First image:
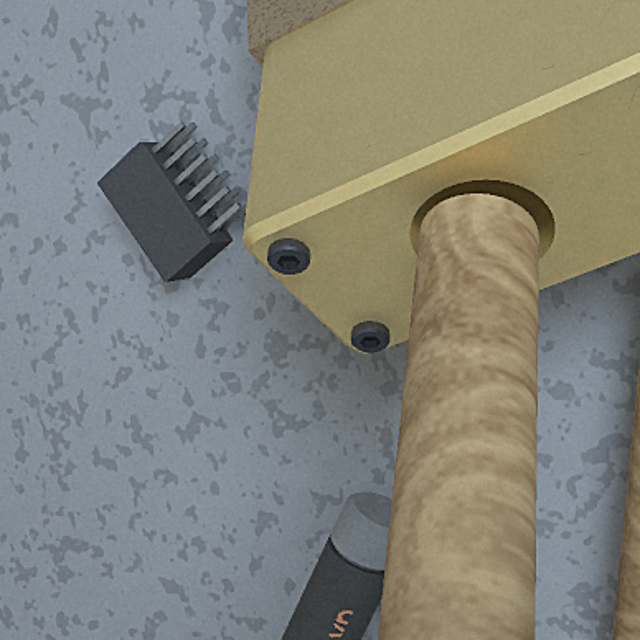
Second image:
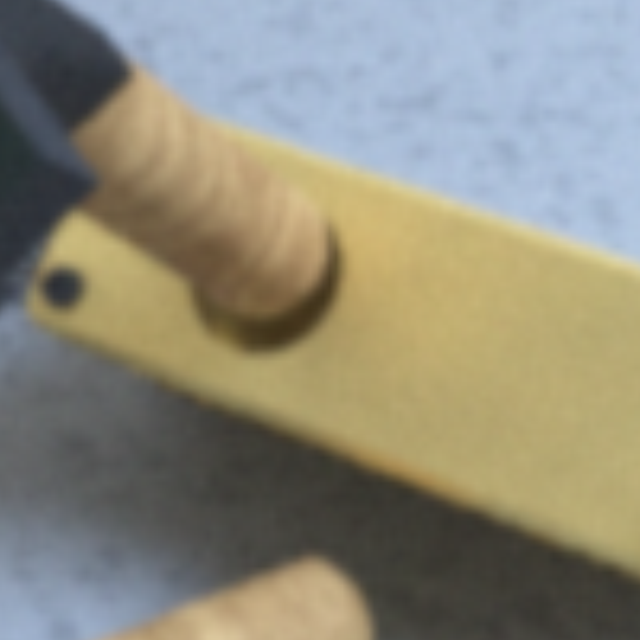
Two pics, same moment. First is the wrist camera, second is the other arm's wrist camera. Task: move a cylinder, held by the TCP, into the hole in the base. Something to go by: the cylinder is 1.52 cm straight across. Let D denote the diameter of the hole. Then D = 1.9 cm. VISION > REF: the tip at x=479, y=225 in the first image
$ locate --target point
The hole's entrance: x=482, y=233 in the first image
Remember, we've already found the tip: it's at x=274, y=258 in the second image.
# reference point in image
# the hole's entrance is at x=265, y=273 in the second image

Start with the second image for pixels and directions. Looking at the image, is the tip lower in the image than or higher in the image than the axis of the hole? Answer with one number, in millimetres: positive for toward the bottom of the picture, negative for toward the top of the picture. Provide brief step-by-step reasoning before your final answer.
Tip at x=274, y=258, hole at x=265, y=273
Gap along the axis ≈ 0.6 mm
Pushed straight in, it lands at x=276, y=259
Its miss has a component of 13.3 px toward the top of the picture
Scale that way ≈ 8.45 px/mm
Offset = 13.3 / 8.45 = 1.6 mm
Answer: -1.6

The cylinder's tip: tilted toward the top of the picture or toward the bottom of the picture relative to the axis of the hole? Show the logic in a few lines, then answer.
Tip at x=274, y=258
30 mm back along its center line: x=145, y=165
If it were straight, that would be at x=157, y=183
The difference has a component of 19.7 px toward the top of the picture
At about 9.43 px/mm, that's 19.7 / 9.43 = 2.1 mm
Its back end leans asin(2.1 / 30) = 4° that way, so its tip points toward the bottom of the picture
Answer: down

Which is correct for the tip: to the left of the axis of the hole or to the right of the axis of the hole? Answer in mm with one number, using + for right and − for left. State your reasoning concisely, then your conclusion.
Tip at x=274, y=258, hole at x=265, y=273
Gap along the axis ≈ 0.6 mm
Pushed straight in, it lands at x=276, y=259
Its miss has a component of 11.0 px right
Scale that way ≈ 8.1 px/mm
Offset = 11.0 / 8.1 = 1.4 mm
Answer: 1.4

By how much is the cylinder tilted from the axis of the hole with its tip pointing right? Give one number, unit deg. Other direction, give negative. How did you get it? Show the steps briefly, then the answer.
Tip at x=274, y=258
30 mm back along its center line: x=145, y=165
If it were straight, that would be at x=157, y=183
The difference has a component of 14.3 px left
At about 9.0 px/mm, that's 14.3 / 9.0 = 1.6 mm
Its back end leans asin(1.6 / 30) = 3° that way, so its tip points right
Answer: 3
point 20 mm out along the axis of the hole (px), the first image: x=490, y=355
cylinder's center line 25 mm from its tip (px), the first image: x=470, y=383
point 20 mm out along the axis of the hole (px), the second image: x=190, y=227
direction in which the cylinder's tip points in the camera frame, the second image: [0.36, 0.34, 0.87]
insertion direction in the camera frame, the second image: [0.31, 0.28, 0.91]
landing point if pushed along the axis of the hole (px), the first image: x=479, y=222
